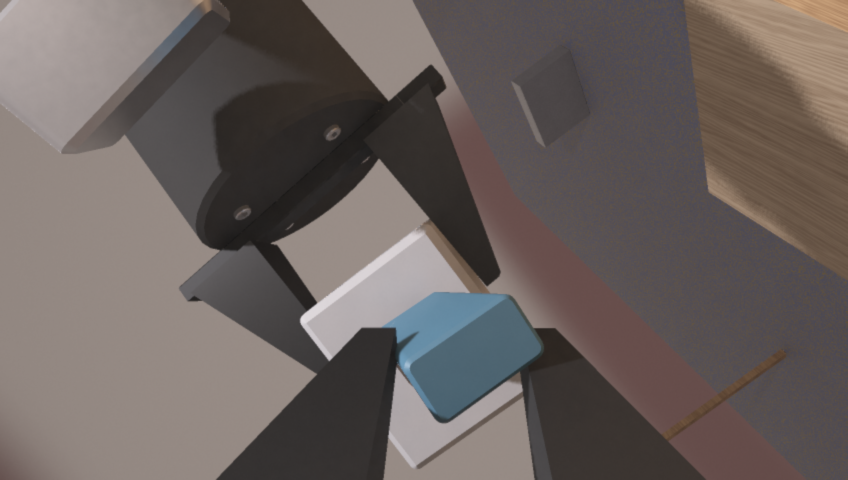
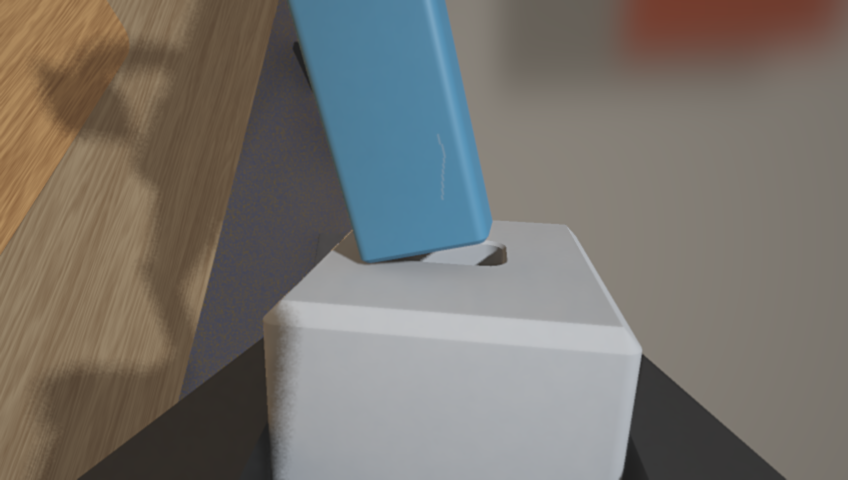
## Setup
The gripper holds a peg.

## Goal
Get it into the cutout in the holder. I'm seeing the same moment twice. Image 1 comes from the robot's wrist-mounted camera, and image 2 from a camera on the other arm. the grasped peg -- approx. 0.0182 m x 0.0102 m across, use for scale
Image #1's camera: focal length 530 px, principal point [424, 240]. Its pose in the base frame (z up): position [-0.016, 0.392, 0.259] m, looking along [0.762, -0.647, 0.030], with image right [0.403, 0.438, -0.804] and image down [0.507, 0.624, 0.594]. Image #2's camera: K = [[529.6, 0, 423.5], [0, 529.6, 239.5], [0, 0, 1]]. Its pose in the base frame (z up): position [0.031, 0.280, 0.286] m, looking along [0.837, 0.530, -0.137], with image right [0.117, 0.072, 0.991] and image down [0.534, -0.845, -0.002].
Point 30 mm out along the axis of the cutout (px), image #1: [429, 392]
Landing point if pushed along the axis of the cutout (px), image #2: [428, 263]
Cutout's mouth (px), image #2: [436, 249]
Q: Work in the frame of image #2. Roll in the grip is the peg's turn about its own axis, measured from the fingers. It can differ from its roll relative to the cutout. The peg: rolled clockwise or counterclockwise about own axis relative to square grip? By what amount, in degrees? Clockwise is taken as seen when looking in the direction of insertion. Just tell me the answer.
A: Counterclockwise, 33.0°
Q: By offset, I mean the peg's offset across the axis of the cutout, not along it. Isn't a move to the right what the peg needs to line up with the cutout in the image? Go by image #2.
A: Yes
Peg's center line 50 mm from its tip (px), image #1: [460, 349]
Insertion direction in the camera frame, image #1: [0.06, -0.09, 0.99]
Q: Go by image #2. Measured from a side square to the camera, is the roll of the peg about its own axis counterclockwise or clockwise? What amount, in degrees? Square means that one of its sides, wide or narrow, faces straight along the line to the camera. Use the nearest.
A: Clockwise, 14.7°
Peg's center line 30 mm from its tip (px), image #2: [374, 25]
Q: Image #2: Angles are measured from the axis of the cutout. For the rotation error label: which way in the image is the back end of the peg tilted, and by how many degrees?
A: Left, 15.5°
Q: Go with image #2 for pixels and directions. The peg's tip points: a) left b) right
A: b
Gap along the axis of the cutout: 2.9 mm
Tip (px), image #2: [428, 243]
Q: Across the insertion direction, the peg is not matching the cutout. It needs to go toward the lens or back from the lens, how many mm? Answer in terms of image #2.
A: Back from the lens, 7.3 mm.
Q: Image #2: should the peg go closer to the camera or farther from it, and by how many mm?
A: farther from the camera, 7.3 mm
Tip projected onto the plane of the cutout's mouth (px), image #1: [419, 324]
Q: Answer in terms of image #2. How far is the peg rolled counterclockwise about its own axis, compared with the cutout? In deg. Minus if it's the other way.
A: -4.4
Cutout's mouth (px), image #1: [435, 348]
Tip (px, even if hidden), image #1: [418, 326]
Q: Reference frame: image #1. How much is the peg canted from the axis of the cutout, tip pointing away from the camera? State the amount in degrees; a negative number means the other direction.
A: 12.5
